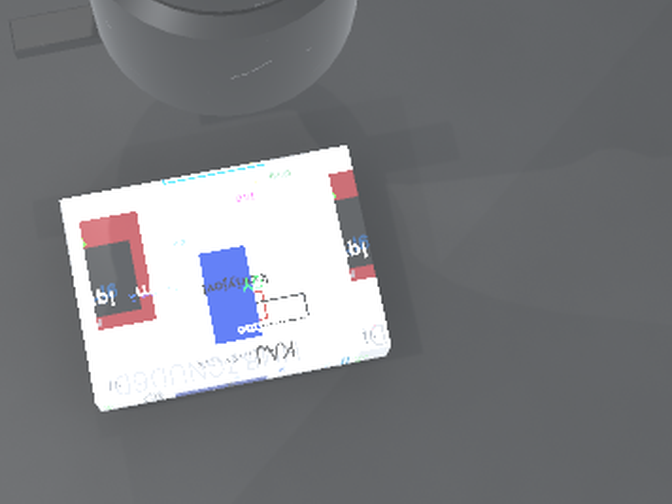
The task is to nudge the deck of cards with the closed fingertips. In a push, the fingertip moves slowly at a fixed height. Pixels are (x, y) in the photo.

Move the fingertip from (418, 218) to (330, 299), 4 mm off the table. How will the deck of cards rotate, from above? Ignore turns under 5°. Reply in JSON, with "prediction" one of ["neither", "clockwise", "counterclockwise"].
{"prediction": "clockwise"}
